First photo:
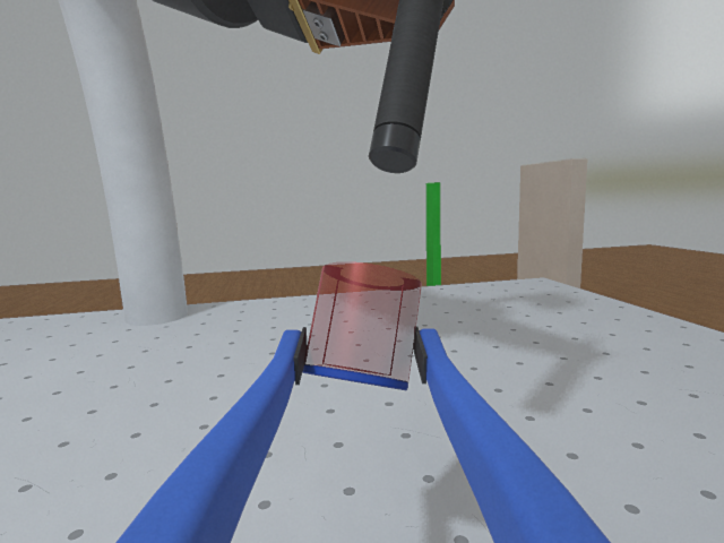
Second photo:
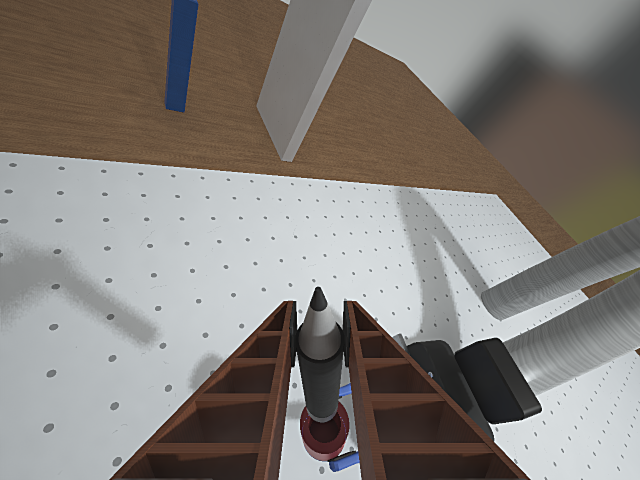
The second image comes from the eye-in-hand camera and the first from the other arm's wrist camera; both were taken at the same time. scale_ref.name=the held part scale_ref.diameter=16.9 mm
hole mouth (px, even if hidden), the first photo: (371, 277)
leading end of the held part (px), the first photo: (392, 162)
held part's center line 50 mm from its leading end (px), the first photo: (413, 44)
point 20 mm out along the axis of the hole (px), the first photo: (381, 219)
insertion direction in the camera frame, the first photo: [-0.16, 0.95, -0.25]
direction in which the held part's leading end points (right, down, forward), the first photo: [-0.18, 0.95, -0.26]
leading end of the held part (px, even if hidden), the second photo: (322, 404)
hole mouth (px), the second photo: (324, 422)
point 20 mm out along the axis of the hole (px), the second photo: (324, 414)
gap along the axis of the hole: 42 mm
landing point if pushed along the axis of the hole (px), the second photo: (321, 422)
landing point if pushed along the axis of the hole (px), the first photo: (373, 279)
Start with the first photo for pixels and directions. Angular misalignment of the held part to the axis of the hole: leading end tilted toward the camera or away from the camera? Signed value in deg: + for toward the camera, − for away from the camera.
+1
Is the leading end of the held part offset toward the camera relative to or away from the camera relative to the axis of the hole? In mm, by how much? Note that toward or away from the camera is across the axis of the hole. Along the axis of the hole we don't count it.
away, 2 mm
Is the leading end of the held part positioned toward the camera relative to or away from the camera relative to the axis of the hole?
away
